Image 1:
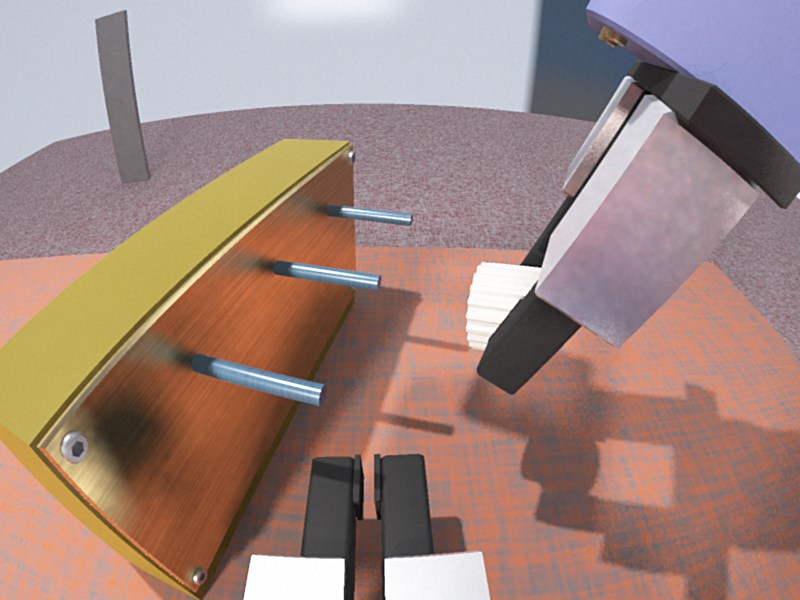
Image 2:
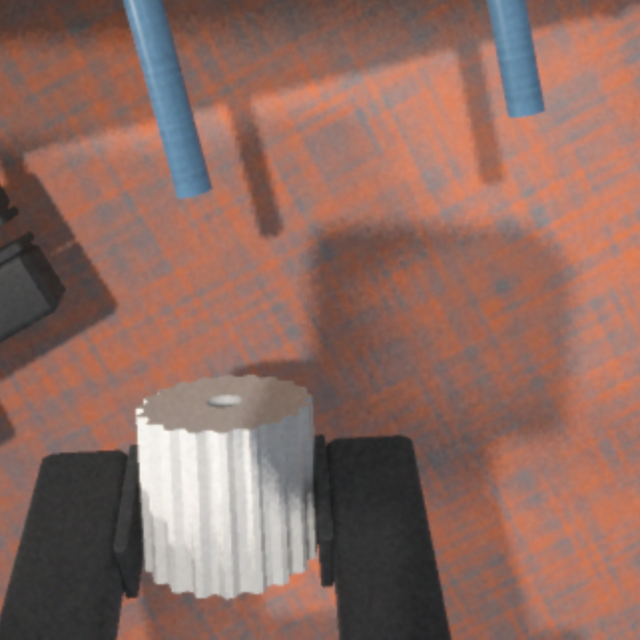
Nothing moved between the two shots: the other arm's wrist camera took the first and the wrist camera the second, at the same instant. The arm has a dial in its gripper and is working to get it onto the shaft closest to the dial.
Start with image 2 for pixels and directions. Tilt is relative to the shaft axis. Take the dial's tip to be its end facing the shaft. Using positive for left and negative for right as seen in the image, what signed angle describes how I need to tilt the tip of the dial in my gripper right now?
12°
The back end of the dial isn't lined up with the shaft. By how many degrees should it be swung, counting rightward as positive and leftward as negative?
+12°
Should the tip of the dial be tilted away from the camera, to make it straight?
No
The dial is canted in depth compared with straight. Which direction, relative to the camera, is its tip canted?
Away from the camera
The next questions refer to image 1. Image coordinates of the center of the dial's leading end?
(479, 305)
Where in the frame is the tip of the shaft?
(379, 282)
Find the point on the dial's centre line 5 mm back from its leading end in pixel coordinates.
(495, 307)
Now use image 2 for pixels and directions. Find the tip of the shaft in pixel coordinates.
(194, 192)
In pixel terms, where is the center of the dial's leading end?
(224, 401)
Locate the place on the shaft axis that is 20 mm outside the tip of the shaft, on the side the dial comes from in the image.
(229, 322)
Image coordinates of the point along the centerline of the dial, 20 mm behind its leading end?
(231, 536)
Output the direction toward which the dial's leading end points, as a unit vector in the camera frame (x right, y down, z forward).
[-0.05, -1.00, -0.02]
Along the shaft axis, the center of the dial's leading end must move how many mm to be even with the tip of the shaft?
32 mm
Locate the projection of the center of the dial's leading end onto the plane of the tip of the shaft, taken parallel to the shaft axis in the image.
(169, 198)
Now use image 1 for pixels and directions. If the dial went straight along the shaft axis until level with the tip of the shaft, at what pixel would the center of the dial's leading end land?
(375, 288)
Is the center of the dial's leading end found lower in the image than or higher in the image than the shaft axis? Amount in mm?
Lower, 2 mm
